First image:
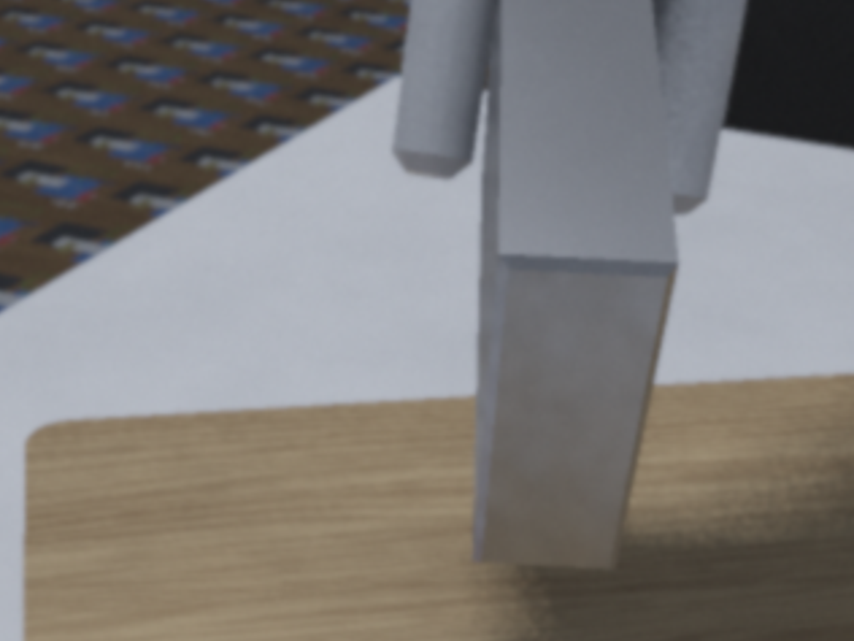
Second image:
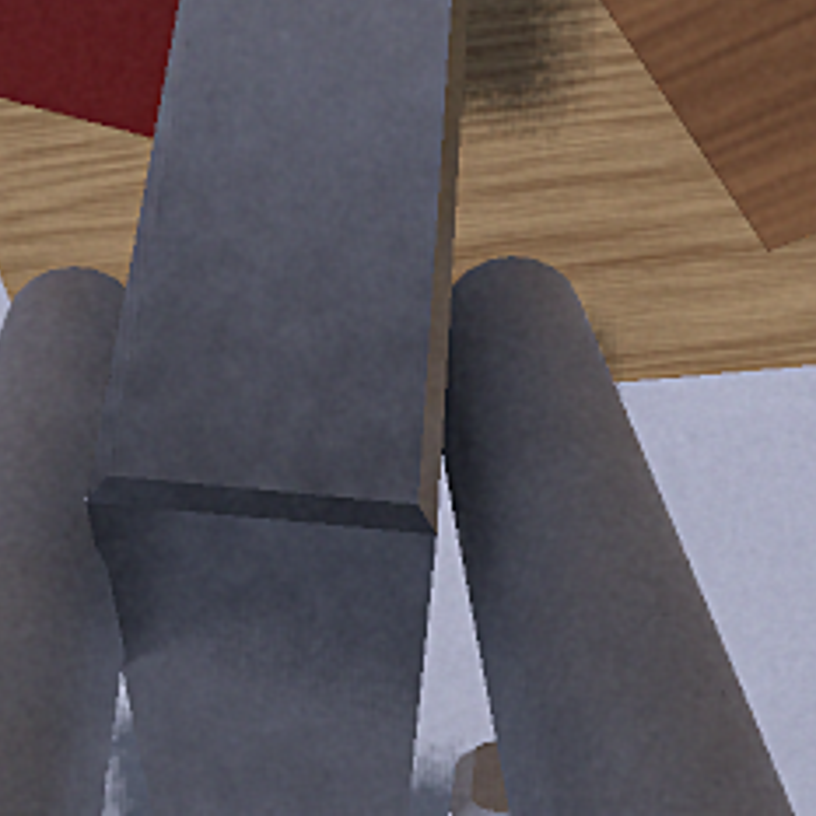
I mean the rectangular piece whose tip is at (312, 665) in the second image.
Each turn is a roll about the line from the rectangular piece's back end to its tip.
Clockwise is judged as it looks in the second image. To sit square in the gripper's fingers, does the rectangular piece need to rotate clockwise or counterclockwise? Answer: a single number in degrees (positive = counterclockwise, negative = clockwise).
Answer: 7
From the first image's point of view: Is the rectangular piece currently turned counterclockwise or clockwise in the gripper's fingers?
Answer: counterclockwise
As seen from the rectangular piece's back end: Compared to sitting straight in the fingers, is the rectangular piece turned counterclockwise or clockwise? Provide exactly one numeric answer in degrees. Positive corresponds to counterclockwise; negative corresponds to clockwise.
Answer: -7
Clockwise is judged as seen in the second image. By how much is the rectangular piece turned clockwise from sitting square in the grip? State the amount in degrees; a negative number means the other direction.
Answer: 7
